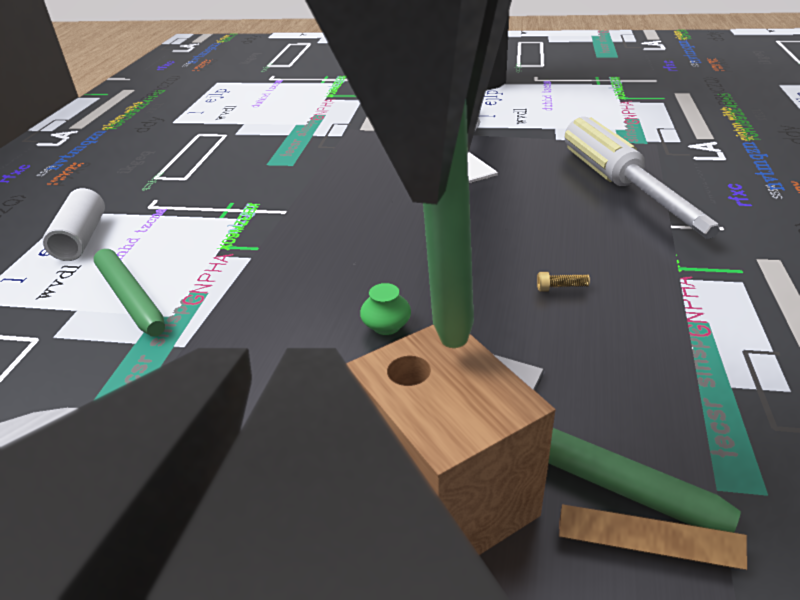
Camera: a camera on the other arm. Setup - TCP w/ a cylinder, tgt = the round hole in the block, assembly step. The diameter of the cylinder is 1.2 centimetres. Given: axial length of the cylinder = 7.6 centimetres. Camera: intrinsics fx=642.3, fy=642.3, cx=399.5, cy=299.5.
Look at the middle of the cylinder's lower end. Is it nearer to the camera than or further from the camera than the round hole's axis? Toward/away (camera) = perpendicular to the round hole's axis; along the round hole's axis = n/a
Further

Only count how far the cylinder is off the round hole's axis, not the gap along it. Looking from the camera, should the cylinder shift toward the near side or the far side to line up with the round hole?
Near side

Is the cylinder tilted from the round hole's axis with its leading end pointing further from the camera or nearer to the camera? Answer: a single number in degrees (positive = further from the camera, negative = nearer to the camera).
-1

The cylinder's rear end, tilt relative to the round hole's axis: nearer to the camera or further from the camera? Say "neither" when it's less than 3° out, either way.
neither

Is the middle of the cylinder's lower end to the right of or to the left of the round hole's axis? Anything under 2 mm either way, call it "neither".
Right
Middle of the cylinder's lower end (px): (454, 339)
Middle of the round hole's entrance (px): (408, 370)
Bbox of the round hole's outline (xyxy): [387, 355, 430, 386]
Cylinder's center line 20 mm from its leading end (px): (451, 284)
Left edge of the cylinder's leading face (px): (440, 340)
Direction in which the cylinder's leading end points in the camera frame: [0.10, 0.80, 0.59]
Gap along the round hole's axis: 8.7 mm
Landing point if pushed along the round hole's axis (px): (454, 360)
